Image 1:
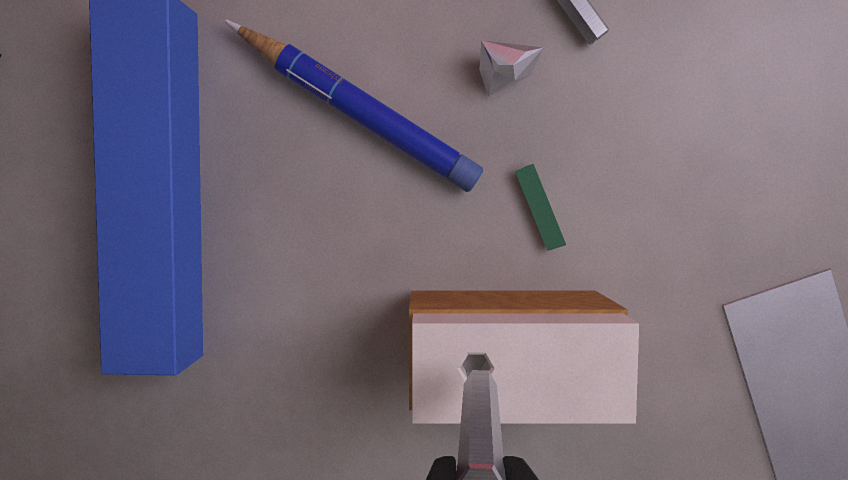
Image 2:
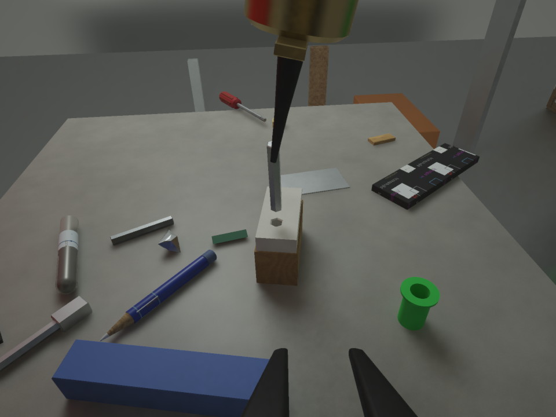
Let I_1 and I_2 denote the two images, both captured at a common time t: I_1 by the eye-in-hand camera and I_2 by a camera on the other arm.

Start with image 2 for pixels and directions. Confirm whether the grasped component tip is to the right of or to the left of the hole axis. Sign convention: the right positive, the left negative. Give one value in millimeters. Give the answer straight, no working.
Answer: 0.1
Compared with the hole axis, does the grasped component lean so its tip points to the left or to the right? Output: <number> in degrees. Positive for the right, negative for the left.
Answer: 1
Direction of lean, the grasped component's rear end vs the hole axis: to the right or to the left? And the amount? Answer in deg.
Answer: left, 1°
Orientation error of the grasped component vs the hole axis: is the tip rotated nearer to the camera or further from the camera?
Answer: further
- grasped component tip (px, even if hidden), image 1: (480, 383)
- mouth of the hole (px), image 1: (475, 368)
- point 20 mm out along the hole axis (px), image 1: (482, 389)
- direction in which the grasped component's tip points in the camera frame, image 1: [0.09, -0.08, 0.99]
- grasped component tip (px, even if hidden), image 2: (276, 208)
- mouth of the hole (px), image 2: (276, 222)
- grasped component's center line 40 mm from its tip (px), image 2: (274, 168)
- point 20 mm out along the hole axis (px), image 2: (276, 202)
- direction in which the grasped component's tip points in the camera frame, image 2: [0.03, 0.73, 0.68]
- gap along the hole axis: 14.3 mm
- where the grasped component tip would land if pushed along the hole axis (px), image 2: (276, 222)
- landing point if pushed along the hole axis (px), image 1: (475, 368)
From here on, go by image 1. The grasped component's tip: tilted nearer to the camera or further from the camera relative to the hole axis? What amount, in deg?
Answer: further, 2°
